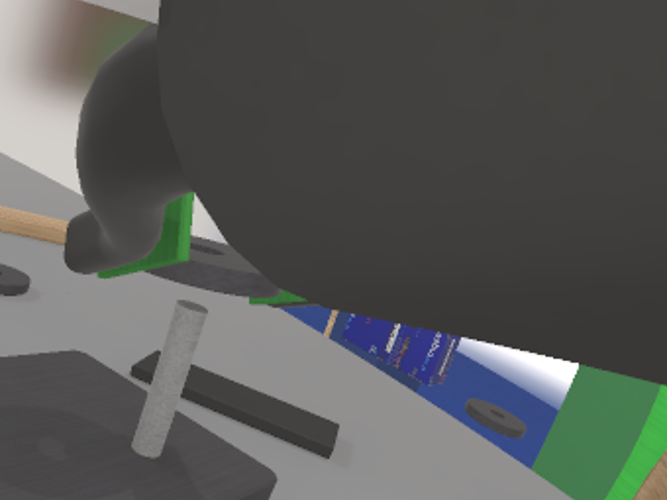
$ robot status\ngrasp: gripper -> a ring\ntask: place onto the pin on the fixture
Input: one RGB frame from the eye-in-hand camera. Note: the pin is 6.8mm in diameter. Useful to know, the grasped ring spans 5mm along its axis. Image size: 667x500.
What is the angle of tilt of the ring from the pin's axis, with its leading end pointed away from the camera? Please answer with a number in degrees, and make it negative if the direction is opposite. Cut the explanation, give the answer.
-1

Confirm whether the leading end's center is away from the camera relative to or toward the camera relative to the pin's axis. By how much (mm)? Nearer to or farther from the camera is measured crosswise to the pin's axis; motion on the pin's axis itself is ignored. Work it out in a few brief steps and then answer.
Leading end at (197, 270), pin at (192, 306)
Gap along the axis ≈ 7.2 mm
Pushed straight on, it lands at (187, 303)
Its miss has a component of 1.1 px away from the camera
Scale that way ≈ 1.13 px/mm
Offset = 1.1 / 1.13 = 1.0 mm
Answer: away, 1.0 mm

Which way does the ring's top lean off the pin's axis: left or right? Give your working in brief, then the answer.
Leading end at (197, 270)
10 mm back along its center line: (208, 223)
If it were straight, that would be at (211, 224)
The difference has a component of 2.8 px left
At about 4.97 px/mm, that's 2.8 / 4.97 = 0.6 mm
Its top leans asin(0.6 / 10) = 3° that way, so its leading end points right
Answer: left

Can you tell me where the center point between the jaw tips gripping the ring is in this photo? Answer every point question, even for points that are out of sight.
(183, 265)

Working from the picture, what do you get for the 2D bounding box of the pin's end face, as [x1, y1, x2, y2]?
[176, 300, 208, 312]

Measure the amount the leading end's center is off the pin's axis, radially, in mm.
1.5 mm
